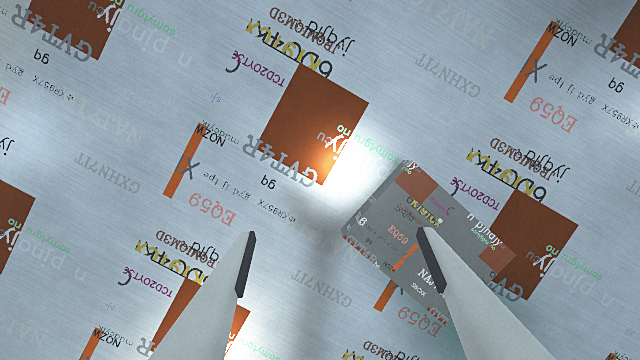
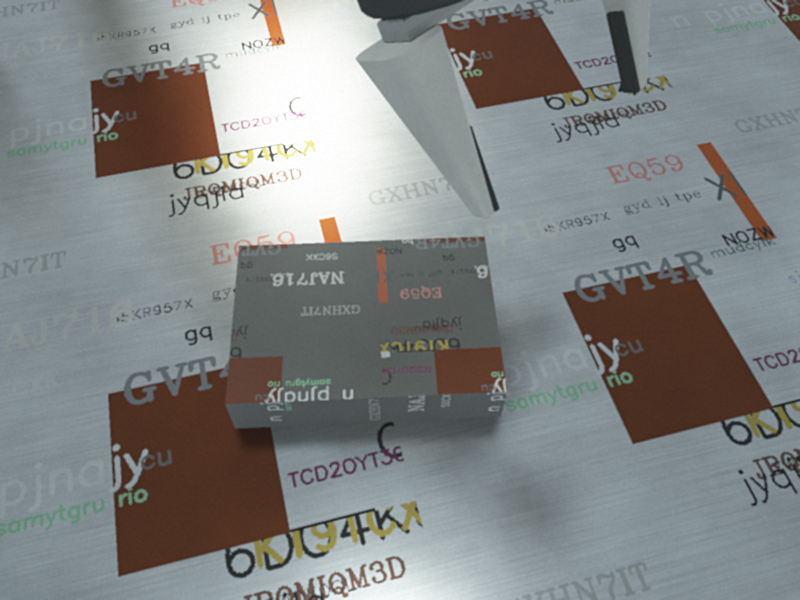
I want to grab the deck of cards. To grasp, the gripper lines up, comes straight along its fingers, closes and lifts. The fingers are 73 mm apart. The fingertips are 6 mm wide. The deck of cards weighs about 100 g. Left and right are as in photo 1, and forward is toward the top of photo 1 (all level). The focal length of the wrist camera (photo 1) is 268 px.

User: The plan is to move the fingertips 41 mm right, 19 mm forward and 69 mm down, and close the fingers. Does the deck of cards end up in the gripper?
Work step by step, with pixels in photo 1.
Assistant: Open fingertips: (337, 178) and (441, 175)
Their height above the table: 9 mm
Way in: clear.
The fingers overlap it by 14 mm from their tips.
They meet a corner or a slope.
That's too steep for friction to hold.
Answer: No
